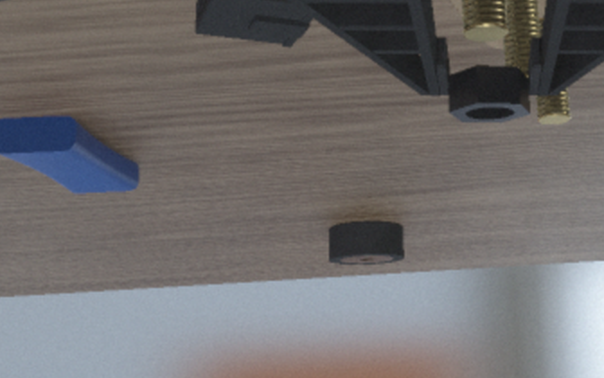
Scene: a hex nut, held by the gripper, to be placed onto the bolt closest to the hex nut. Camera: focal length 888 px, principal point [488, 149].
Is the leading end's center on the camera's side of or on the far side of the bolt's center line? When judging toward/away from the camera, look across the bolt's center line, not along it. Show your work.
Leading end at [488, 76], bolt at [485, 34]
Gap along the axis ≈ 6.2 mm
Pushed straight on, it lands at [486, 43]
Its miss has a component of 9.3 px away from the camera
Scale that way ≈ 2.12 px/mm
Offset = 9.3 / 2.12 = 4.4 mm
So: far side
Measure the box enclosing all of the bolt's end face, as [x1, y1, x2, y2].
[463, 25, 507, 42]
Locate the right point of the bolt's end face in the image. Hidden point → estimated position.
[507, 32]
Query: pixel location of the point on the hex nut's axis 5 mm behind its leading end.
[489, 103]
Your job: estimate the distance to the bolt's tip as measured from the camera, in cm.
15.6 cm
